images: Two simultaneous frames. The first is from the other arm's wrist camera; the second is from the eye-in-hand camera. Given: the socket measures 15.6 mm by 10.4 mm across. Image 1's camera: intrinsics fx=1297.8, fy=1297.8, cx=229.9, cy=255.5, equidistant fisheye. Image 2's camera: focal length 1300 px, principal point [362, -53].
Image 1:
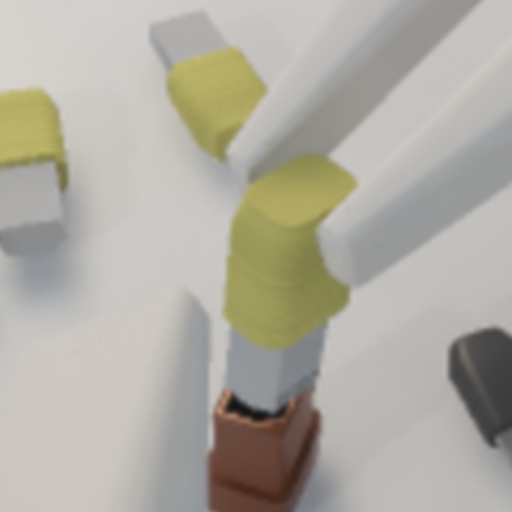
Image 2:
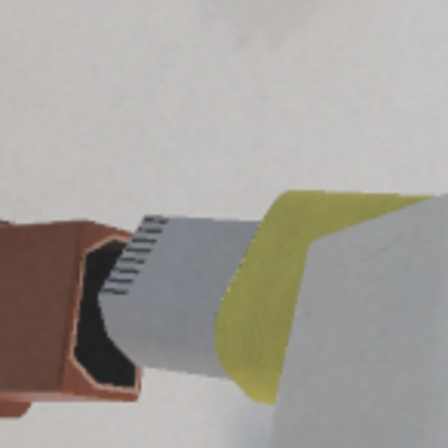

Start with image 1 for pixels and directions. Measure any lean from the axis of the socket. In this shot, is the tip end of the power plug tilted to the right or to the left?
It's tilted to the left.
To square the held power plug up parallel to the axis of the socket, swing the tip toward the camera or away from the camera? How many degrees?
away, 6 degrees
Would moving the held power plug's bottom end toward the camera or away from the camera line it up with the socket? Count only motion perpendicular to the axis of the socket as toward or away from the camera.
away
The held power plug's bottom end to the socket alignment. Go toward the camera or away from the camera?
away
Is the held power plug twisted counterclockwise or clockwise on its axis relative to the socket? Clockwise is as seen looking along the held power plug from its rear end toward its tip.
clockwise
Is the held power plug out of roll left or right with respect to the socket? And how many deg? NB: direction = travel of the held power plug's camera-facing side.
left, 26 degrees
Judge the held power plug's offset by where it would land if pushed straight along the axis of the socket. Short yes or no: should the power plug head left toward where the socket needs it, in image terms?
Yes
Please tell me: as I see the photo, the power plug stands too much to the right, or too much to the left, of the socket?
Too much to the right
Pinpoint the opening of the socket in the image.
[265, 385]
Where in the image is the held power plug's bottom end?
[275, 380]
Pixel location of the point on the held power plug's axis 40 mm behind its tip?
[300, 200]
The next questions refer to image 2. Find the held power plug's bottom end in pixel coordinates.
[143, 280]
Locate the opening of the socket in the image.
[111, 311]
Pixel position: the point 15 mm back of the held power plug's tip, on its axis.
[251, 291]
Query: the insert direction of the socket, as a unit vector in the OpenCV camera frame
[-0.85, 0.17, 0.50]
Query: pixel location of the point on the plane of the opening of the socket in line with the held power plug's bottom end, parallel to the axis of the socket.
[98, 282]
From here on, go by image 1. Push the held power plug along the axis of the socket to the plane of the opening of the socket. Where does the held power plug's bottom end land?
[274, 402]
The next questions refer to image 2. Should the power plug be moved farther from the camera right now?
Yes
